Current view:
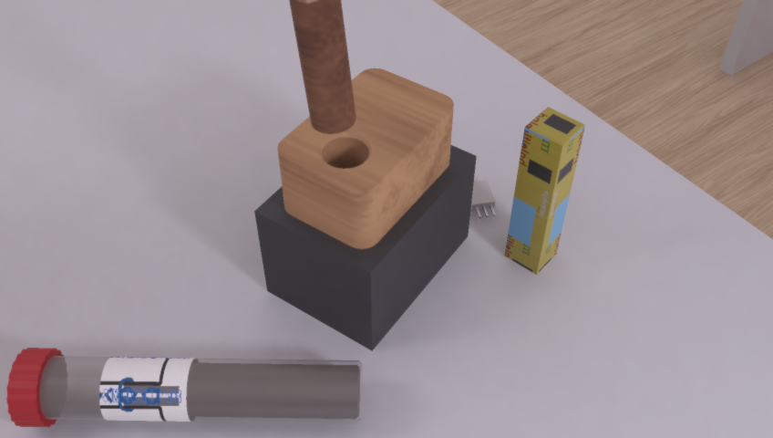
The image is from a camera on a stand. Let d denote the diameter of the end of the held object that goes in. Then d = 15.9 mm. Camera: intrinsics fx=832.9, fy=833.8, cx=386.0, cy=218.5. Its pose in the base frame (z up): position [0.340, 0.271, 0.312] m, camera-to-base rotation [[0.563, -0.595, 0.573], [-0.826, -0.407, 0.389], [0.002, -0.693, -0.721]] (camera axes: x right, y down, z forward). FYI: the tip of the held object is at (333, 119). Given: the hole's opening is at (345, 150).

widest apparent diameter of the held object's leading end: 45 px
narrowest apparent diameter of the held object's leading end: 28 px
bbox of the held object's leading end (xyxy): [310, 105, 356, 133]
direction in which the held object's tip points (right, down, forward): [0.08, 0.71, 0.70]
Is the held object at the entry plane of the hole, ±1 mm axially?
no
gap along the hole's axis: 18.9 mm
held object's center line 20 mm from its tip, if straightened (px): (330, 72)
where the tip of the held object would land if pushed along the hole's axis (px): (335, 160)
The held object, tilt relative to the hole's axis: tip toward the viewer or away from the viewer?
toward
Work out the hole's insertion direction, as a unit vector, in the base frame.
[0.00, 0.00, -1.00]
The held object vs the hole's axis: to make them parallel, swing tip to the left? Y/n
yes
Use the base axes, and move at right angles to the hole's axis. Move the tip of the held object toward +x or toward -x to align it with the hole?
+x
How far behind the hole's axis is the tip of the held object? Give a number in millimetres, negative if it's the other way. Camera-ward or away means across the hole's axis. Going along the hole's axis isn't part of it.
-4.9
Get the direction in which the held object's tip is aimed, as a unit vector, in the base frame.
[0.02, -0.08, -1.00]
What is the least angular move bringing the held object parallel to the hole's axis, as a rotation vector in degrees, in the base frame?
[5, 1, 0]
